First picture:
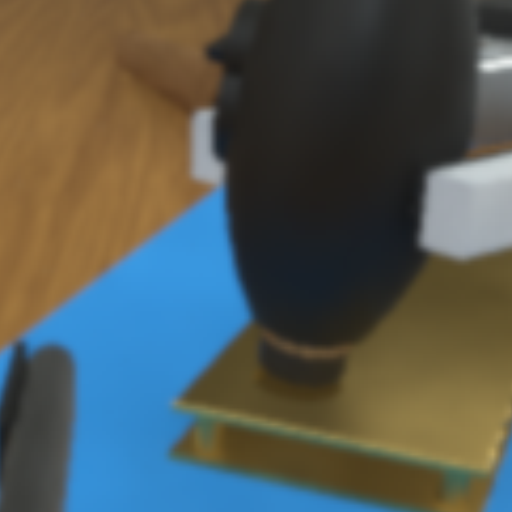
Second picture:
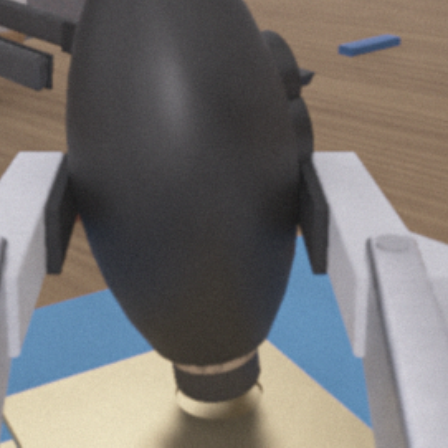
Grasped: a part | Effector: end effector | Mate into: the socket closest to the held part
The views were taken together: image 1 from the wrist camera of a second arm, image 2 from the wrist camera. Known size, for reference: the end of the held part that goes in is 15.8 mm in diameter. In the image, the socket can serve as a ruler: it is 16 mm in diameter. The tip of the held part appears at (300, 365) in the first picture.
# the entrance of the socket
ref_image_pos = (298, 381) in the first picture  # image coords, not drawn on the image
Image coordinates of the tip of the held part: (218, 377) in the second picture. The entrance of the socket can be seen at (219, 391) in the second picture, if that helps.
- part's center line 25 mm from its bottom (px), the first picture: (327, 234)
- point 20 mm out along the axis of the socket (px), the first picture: (309, 273)
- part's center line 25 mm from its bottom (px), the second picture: (198, 251)
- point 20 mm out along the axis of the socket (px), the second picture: (215, 291)
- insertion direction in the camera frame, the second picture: [0.04, 0.97, 0.24]
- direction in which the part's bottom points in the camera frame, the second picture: [0.15, 0.96, 0.24]
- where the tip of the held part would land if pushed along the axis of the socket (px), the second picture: (218, 391)
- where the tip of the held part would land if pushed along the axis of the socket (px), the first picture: (299, 381)
